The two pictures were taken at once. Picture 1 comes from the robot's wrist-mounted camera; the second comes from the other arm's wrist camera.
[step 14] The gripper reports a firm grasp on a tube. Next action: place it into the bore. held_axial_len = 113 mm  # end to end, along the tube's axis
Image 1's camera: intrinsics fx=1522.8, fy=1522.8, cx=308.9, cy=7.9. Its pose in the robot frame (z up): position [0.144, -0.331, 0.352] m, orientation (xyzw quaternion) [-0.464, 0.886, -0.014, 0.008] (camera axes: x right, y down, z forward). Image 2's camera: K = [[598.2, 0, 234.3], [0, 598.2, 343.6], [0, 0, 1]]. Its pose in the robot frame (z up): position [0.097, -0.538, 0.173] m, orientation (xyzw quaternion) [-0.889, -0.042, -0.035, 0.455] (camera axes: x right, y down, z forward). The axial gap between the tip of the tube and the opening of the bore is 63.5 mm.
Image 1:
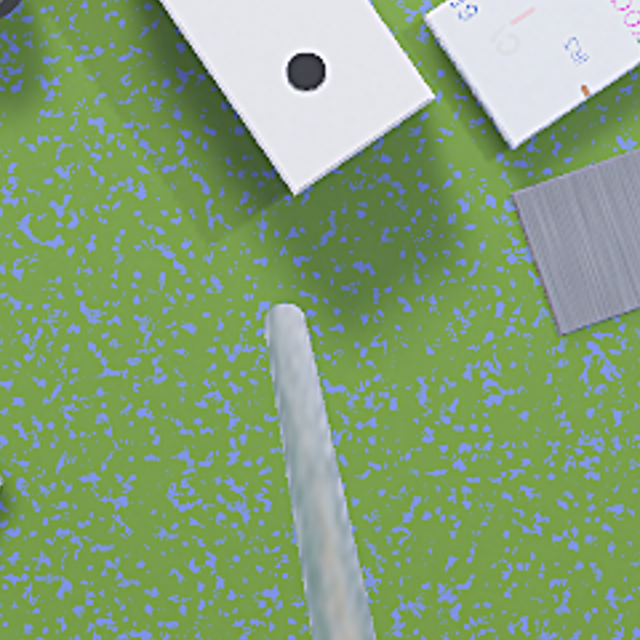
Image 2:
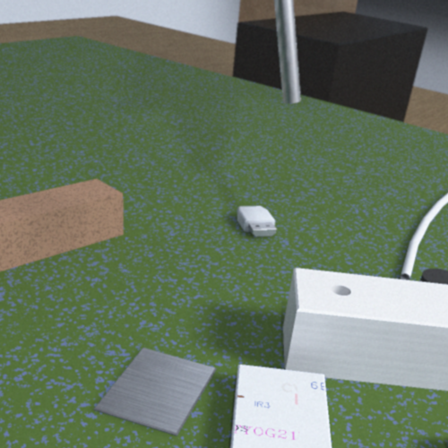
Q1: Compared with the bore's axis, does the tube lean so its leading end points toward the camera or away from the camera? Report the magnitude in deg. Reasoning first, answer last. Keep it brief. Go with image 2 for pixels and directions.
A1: If it were straight, the tube would be seen about 77° from end-on
It's seen about 79° from end-on
Its tail end leans 79 - 77 = 2° away from the camera, so its leading end points toward the camera
Final answer: toward, 2 degrees
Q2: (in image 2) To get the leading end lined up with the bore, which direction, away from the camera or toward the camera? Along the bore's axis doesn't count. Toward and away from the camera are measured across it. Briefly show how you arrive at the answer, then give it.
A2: Leading end at (291, 101), bore at (341, 290)
Gap along the axis ≈ 63.5 mm
Pushed straight in, it lands at (269, 254)
Its miss has a component of 22.3 px away from the camera
Scale that way ≈ 1.13 px/mm
Offset = 22.3 / 1.13 = 19.7 mm
Final answer: toward
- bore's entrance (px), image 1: (306, 72)
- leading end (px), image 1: (284, 323)
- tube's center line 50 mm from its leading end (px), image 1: (315, 487)
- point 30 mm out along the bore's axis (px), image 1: (305, 73)
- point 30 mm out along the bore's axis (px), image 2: (357, 221)
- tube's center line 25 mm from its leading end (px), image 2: (285, 26)
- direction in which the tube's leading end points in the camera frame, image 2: [0.14, 0.84, 0.53]
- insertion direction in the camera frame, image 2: [-0.10, 0.81, 0.58]
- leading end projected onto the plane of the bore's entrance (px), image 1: (290, 266)
